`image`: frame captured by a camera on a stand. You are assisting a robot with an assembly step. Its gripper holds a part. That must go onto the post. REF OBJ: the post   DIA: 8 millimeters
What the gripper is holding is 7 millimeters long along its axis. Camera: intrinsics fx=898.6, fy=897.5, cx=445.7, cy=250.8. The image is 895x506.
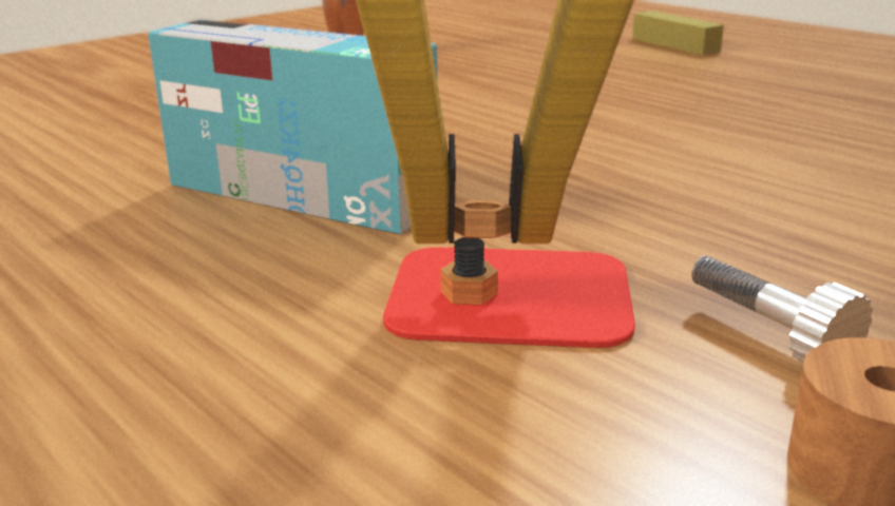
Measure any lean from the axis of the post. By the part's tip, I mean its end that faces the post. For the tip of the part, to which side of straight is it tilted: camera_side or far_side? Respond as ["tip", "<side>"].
["tip", "camera_side"]
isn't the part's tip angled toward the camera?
yes
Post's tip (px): (469, 242)
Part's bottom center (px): (481, 232)
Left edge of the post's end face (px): (454, 242)
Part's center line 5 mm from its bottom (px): (482, 212)
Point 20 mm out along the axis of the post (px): (469, 167)
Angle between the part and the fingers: 29 degrees
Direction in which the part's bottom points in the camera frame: [0.00, 0.97, 0.24]
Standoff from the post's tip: 2.7 mm
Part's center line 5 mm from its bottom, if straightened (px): (481, 214)
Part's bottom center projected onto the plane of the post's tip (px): (481, 242)
